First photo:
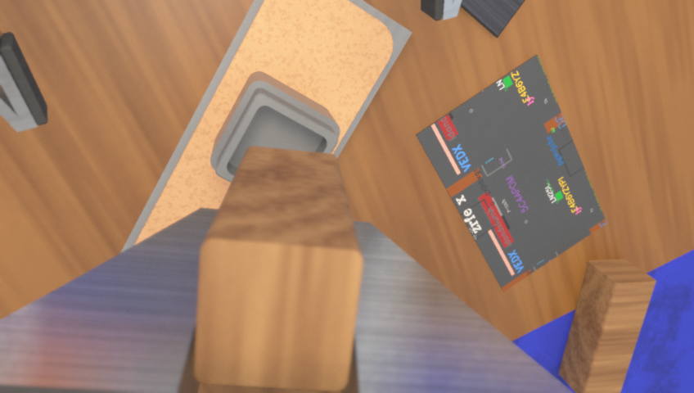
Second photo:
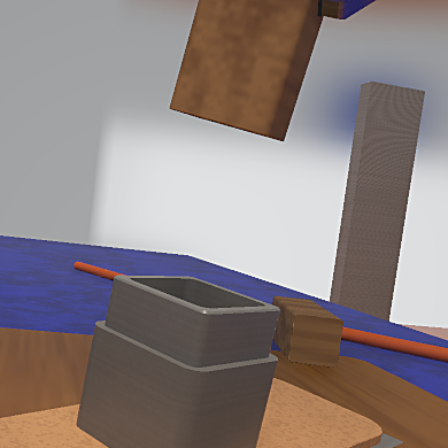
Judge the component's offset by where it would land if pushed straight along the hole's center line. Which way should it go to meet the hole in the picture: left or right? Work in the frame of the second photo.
Right

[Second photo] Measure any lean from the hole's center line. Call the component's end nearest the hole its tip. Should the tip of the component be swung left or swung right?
It should be swung right.

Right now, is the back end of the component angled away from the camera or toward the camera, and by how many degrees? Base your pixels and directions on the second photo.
Toward the camera, 3 degrees

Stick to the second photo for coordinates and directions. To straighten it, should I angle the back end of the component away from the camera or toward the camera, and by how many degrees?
Away from the camera, 3 degrees
